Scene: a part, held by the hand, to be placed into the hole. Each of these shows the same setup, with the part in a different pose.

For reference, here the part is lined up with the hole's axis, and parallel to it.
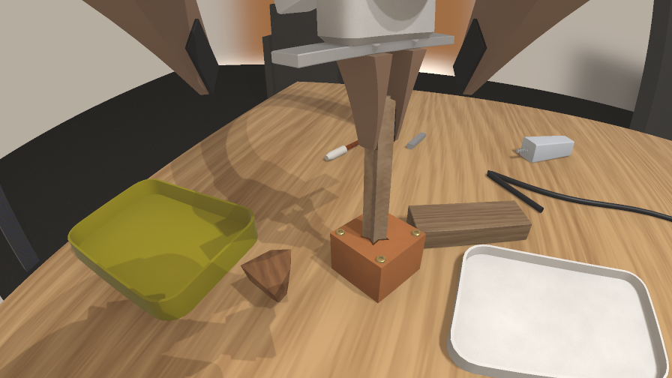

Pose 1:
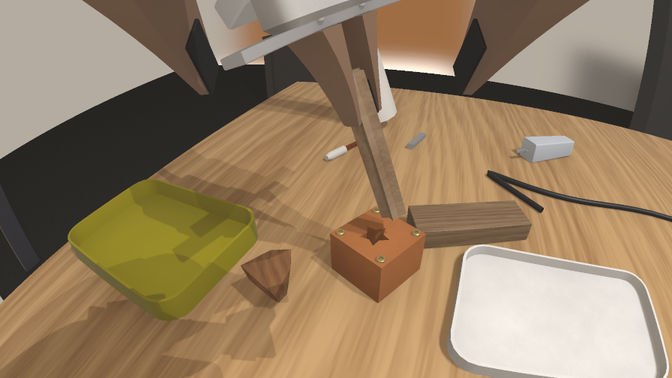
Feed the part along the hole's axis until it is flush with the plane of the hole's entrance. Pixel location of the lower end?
(391, 236)
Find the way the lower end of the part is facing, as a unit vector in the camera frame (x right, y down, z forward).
[0.32, 0.81, 0.49]

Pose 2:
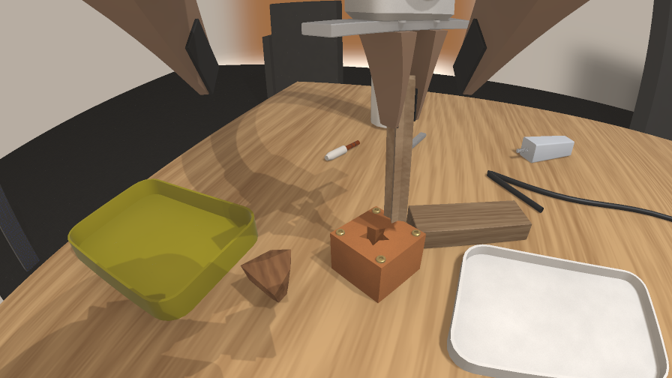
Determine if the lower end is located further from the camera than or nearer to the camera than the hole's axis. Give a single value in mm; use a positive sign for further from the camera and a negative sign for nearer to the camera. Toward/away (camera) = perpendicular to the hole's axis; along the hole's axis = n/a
+9.1
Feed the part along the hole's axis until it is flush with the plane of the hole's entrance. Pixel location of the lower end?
(395, 229)
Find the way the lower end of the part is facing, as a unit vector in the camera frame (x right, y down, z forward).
[0.04, 0.85, 0.53]

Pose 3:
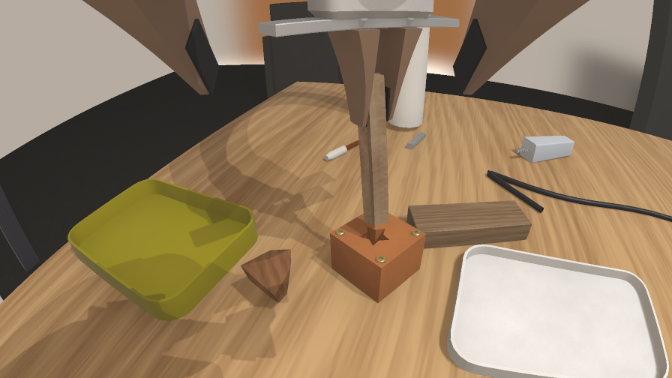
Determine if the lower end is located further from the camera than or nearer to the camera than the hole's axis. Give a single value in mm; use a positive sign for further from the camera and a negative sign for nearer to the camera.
+0.8
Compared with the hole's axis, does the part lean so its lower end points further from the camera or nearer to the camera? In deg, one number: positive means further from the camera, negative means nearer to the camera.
-3.2
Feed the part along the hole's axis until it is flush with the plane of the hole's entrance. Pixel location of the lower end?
(375, 234)
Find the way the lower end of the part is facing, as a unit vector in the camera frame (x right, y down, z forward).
[0.09, 0.88, 0.47]

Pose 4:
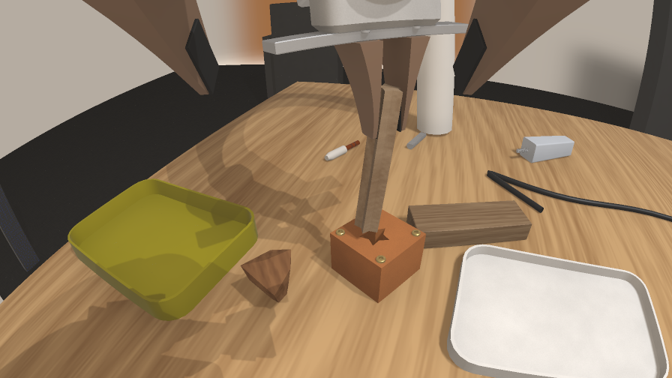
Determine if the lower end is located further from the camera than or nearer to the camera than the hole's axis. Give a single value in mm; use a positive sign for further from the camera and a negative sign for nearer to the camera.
+0.7
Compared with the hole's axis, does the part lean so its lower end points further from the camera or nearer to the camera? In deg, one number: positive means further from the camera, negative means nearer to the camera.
0.0
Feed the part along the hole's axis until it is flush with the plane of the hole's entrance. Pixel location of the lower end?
(366, 234)
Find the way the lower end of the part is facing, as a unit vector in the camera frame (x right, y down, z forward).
[-0.08, 0.84, 0.54]
